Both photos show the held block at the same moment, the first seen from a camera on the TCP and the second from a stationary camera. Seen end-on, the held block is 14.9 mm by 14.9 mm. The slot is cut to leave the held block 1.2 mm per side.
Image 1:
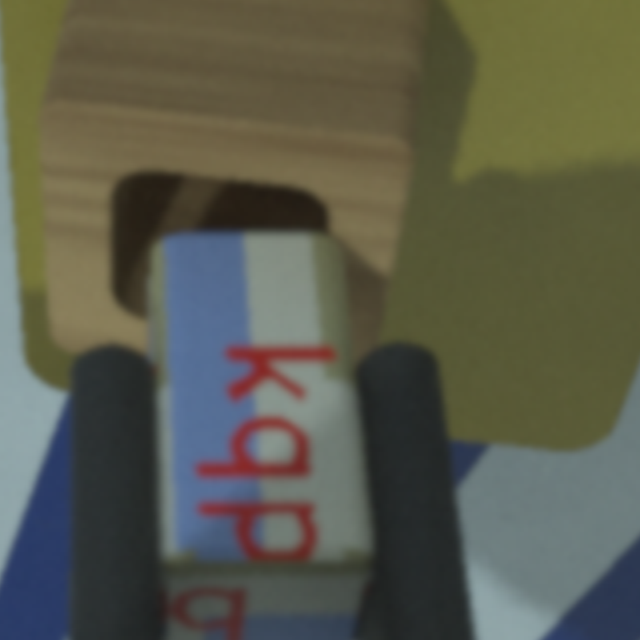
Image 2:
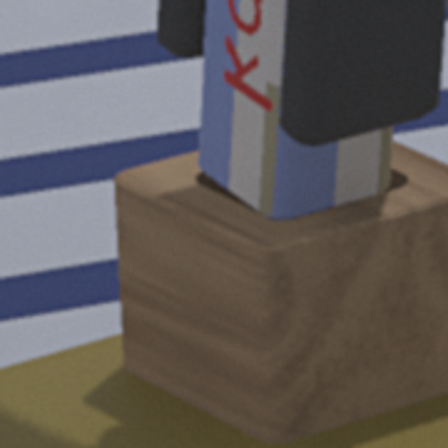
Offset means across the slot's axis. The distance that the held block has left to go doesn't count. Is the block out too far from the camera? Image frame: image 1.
Yes

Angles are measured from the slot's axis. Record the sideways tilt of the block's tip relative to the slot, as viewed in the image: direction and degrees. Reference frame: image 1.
Left, 9°

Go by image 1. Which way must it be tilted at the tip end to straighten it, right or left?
right

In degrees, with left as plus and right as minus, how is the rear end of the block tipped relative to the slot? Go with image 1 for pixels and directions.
-9°

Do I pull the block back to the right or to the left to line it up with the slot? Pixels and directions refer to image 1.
left
